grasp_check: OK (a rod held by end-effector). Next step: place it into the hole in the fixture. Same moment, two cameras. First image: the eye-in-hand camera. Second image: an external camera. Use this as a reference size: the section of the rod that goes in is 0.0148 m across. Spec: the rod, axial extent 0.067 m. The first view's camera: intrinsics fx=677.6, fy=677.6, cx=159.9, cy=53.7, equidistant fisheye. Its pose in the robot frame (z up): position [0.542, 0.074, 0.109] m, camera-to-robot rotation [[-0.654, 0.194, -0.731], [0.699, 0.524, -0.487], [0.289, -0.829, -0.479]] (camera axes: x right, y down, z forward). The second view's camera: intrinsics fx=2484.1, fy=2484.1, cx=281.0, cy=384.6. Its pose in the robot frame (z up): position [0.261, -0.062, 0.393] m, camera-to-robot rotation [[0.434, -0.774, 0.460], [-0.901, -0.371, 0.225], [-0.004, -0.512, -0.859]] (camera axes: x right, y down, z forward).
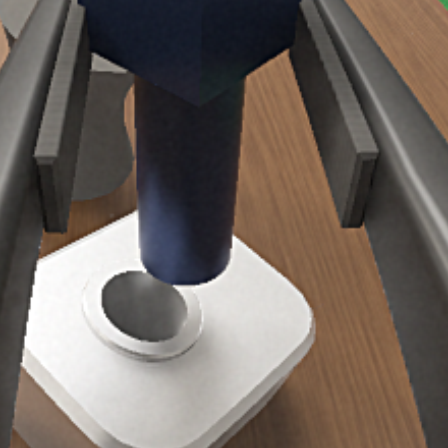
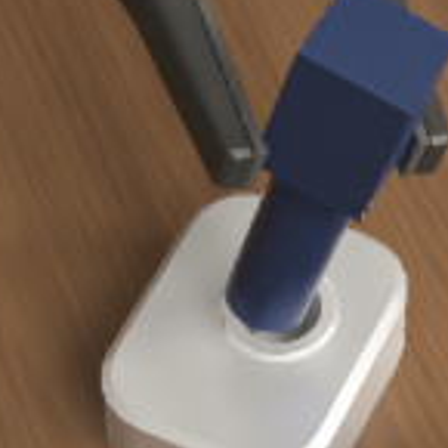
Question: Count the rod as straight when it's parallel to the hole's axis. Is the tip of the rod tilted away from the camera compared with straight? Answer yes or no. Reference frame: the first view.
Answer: yes
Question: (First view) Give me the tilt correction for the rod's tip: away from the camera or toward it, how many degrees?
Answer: Toward the camera, 6°
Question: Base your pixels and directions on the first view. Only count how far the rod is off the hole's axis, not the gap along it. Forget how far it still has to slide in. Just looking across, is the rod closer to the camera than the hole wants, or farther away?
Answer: farther away
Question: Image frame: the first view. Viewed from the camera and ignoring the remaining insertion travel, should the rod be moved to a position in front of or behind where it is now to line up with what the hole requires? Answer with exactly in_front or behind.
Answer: in_front
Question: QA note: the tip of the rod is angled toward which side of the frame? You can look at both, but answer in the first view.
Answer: Right
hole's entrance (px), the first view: (144, 305)
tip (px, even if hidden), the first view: (184, 259)
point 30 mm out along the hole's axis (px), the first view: (204, 174)
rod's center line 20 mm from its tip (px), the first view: (187, 166)
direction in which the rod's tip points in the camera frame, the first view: [0.00, 0.86, 0.51]
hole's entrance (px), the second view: (279, 307)
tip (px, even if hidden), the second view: (262, 305)
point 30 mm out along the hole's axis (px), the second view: (278, 210)
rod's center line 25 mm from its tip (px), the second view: (303, 214)
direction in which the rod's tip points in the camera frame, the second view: [-0.27, 0.57, 0.77]
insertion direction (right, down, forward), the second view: [0.00, 0.51, 0.86]
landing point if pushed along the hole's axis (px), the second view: (263, 331)
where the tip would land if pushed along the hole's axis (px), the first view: (169, 291)
